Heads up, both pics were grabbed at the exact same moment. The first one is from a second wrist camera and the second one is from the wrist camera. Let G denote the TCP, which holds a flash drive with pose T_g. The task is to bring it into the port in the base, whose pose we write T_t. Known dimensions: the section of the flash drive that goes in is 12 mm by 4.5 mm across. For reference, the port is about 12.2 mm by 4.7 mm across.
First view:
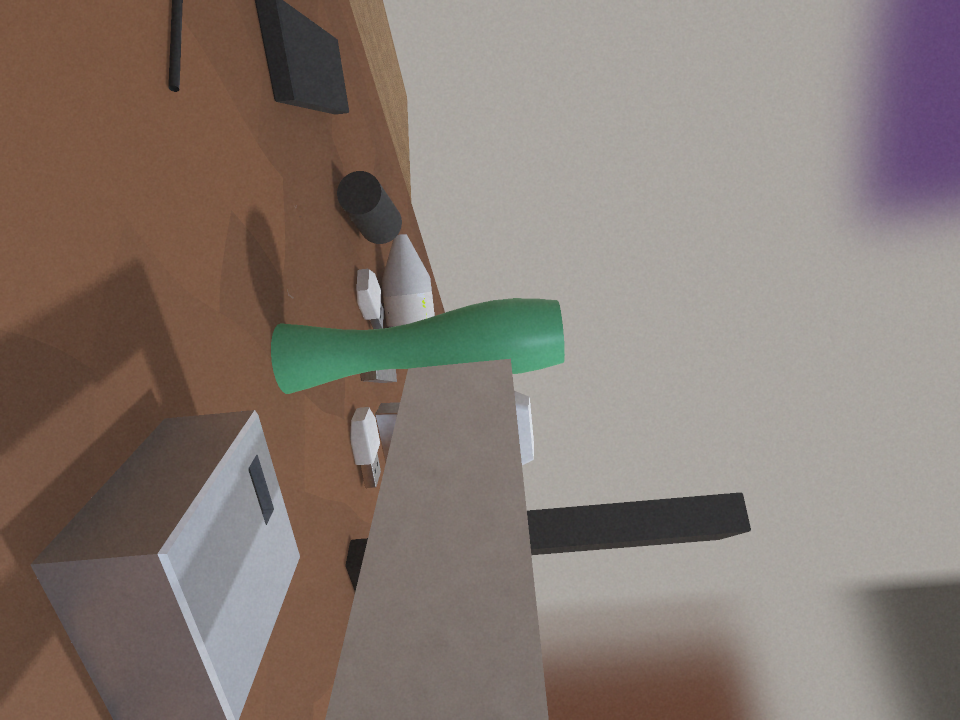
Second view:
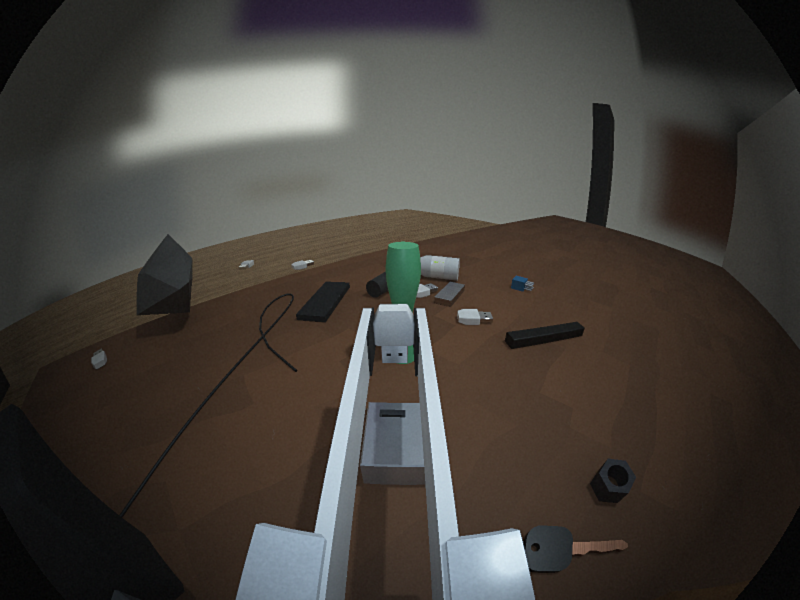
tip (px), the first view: (382, 434)
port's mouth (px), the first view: (261, 489)
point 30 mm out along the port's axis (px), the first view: (429, 475)
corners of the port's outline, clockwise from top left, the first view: (257, 453), (274, 509), (266, 526), (247, 468)
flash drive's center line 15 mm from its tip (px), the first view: (456, 431)
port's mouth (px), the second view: (392, 413)
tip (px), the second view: (394, 360)
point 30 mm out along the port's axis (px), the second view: (391, 364)
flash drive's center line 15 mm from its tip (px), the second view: (394, 335)
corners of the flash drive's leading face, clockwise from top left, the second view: (382, 356), (407, 356), (407, 363), (381, 363)
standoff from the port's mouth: 19.0 mm
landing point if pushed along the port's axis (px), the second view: (395, 389)
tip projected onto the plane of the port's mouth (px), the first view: (289, 442)
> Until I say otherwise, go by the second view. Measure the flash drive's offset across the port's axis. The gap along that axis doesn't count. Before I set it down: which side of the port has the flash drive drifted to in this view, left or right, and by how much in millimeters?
Right, 1.7 millimeters
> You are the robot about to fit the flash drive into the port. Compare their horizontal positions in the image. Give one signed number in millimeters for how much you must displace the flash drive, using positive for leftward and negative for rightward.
+1.7 mm
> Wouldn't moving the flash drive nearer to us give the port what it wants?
Yes
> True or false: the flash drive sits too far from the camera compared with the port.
True
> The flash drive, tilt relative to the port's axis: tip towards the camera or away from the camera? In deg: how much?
away, 6 degrees
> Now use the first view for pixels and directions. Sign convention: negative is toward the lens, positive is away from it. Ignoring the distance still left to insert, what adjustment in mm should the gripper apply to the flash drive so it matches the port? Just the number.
-14.7
